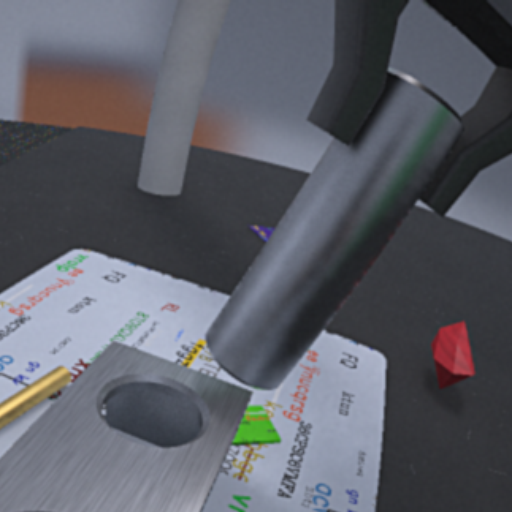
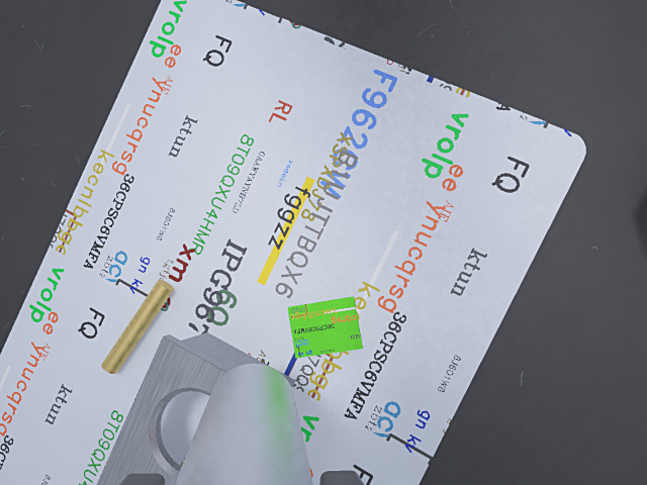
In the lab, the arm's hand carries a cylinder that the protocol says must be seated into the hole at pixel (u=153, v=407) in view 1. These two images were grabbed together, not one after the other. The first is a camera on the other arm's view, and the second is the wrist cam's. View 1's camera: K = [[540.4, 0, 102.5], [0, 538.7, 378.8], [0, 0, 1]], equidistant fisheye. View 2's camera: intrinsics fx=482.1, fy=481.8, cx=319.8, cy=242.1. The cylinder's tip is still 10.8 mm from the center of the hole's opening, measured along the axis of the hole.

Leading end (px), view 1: x=240, y=361
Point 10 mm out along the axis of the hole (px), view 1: x=159, y=383
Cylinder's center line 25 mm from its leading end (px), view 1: x=280, y=307
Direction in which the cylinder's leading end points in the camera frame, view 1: [-0.43, 0.72, 0.55]
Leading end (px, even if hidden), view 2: x=252, y=405
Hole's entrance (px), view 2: x=190, y=434
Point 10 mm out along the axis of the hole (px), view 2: x=178, y=443
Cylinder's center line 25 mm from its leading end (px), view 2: x=250, y=428
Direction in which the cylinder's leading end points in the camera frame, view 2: [-0.11, 0.03, 0.99]
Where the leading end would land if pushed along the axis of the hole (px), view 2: x=261, y=397
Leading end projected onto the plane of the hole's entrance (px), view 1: x=232, y=386
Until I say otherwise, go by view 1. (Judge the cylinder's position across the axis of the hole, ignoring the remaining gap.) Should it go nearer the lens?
Yes
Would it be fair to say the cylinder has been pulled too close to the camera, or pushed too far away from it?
pushed
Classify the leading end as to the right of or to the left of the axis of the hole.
Right
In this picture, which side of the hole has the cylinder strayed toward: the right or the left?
It has strayed toward the right.
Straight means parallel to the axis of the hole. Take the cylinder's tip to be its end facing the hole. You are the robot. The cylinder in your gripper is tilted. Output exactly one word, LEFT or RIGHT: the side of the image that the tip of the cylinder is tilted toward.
LEFT
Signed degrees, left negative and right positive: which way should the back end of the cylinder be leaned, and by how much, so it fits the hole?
-18.0°
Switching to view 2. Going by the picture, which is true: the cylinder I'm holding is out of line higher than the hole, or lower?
higher
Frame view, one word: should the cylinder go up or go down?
down
